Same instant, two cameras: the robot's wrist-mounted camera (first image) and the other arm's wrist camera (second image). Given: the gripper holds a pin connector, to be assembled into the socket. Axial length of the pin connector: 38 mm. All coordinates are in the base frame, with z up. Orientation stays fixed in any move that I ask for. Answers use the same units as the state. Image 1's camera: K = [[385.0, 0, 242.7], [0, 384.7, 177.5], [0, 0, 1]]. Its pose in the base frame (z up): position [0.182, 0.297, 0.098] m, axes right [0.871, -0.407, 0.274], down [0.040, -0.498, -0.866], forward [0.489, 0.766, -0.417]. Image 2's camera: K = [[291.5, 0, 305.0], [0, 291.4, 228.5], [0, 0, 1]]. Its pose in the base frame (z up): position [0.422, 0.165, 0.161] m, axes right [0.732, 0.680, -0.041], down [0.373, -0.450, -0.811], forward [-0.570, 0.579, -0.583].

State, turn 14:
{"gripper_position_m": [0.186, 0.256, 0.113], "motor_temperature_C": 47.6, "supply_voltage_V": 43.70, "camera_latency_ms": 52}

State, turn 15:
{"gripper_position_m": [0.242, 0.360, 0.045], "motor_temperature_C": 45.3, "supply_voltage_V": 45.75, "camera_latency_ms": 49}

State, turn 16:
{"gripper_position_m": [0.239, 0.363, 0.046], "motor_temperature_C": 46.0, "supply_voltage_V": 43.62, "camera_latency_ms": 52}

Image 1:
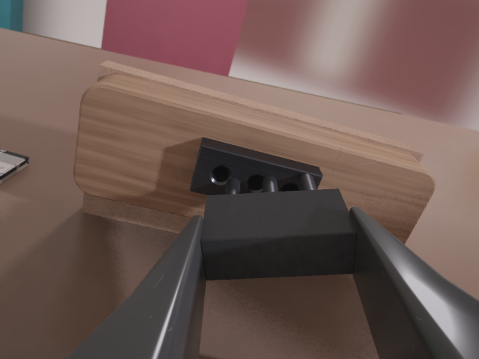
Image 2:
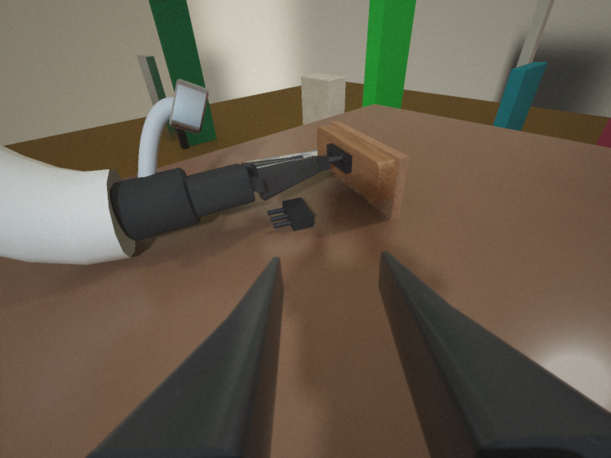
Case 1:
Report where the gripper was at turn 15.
[0.242, 0.360, 0.045]
